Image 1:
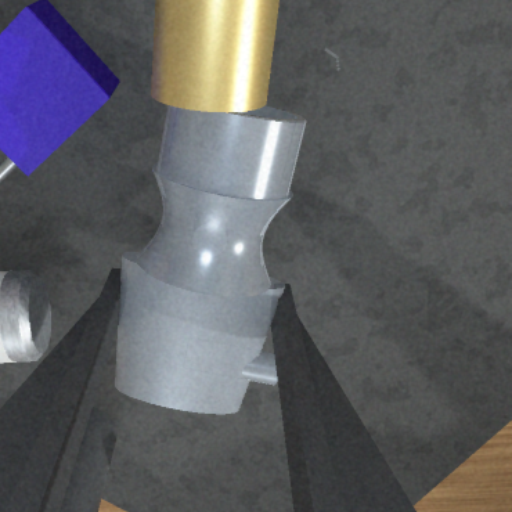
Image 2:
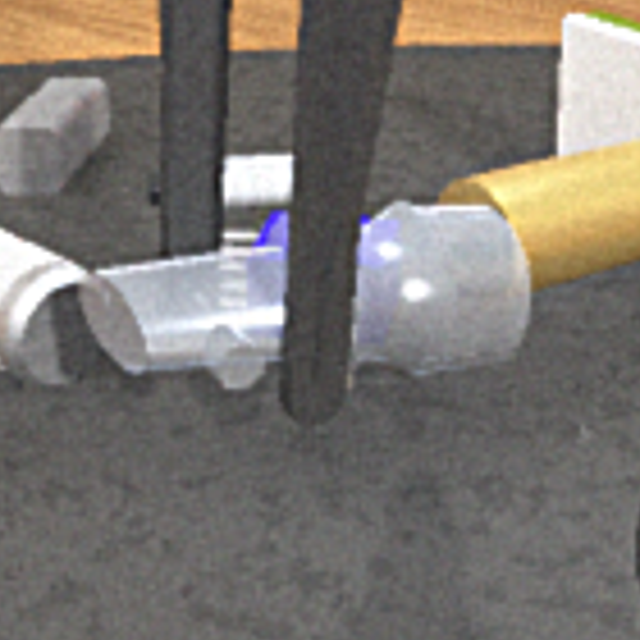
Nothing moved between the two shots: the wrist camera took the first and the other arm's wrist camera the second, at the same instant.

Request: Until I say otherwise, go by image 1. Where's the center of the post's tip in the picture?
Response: (208, 97)

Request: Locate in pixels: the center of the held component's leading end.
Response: (238, 105)

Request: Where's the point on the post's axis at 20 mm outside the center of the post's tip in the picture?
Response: (200, 192)

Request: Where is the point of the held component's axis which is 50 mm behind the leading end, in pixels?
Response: (192, 322)

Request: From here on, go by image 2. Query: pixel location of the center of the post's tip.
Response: (473, 242)

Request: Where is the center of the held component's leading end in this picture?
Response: (483, 285)

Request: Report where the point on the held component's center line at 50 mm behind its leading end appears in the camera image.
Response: (228, 308)

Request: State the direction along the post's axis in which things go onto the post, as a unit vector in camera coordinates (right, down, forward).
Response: [0.86, -0.31, 0.40]

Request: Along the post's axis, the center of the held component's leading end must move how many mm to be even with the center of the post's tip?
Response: 2.5 mm

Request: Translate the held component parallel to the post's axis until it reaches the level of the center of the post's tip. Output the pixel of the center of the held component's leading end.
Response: (494, 282)

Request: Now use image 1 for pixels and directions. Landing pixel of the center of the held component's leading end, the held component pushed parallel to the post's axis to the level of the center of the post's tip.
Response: (239, 93)

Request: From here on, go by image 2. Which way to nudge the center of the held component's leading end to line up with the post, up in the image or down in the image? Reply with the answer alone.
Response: up

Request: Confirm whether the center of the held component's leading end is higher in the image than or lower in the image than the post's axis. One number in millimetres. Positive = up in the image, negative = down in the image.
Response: -8.0

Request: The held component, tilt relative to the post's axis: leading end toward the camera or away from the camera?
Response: toward

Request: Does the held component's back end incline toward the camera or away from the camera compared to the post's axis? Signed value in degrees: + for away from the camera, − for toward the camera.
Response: 2

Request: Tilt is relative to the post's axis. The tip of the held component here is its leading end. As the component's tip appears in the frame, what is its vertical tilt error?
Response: Tip tilted down

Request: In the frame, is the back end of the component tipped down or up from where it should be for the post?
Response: up

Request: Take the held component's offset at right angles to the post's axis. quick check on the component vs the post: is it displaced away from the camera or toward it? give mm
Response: toward the camera, 2.7 mm

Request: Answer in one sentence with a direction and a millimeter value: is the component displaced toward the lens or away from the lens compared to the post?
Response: It is displaced 2.7 mm toward the lens.

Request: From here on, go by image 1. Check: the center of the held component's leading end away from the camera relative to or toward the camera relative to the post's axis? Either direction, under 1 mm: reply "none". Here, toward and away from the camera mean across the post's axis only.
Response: away

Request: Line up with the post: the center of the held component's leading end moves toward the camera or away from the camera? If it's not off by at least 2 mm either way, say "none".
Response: toward

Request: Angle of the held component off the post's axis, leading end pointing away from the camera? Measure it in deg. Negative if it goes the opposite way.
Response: 7

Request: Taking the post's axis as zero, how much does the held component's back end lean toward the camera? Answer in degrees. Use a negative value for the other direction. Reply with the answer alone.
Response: 7
